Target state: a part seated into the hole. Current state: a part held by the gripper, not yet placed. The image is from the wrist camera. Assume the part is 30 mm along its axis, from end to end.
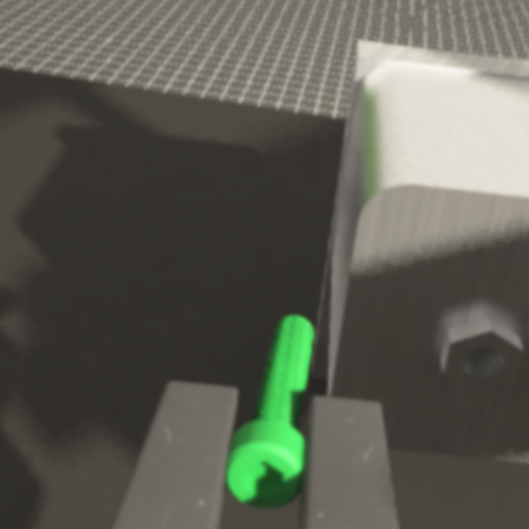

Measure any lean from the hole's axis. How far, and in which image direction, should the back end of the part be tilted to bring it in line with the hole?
2° to the right
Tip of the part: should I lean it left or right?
Left.
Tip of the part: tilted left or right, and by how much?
Right by 2°
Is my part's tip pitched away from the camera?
Yes.
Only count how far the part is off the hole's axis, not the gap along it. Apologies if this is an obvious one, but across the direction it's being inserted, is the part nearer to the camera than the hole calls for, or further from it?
nearer
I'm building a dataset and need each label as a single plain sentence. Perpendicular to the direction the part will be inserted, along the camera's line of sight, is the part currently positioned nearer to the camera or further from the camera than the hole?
It is positioned nearer to the camera.
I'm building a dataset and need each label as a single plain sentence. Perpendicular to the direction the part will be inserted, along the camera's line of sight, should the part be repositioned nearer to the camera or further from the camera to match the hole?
It should be repositioned further from the camera.
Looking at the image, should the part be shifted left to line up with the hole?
No
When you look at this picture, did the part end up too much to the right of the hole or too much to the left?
left
